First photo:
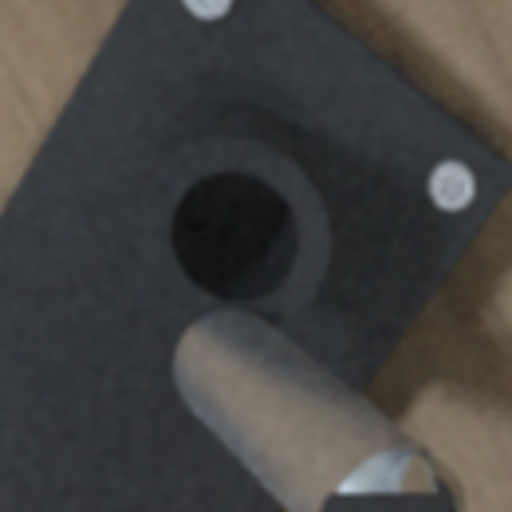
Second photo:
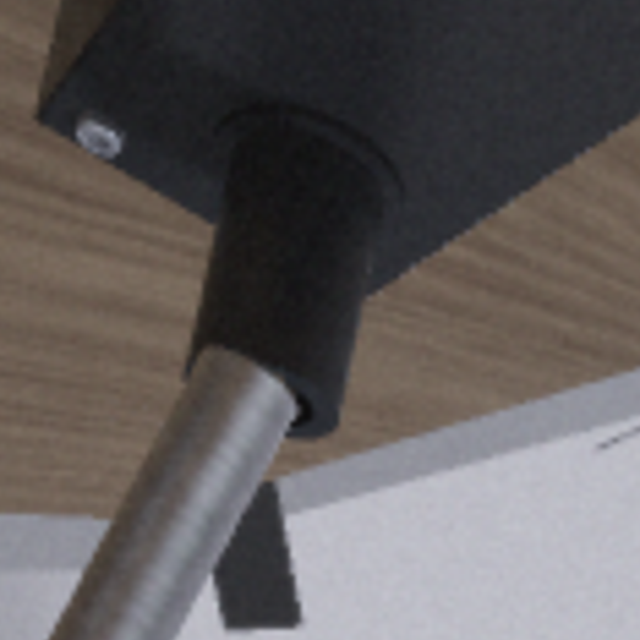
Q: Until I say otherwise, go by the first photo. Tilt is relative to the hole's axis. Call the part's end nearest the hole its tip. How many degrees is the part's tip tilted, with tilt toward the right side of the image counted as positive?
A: -15.9°

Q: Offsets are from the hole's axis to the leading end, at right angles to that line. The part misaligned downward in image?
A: Yes

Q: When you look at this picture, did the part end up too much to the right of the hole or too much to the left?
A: left

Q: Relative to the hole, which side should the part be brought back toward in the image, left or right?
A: Right

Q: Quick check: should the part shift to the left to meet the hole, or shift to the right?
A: It should shift to the right.
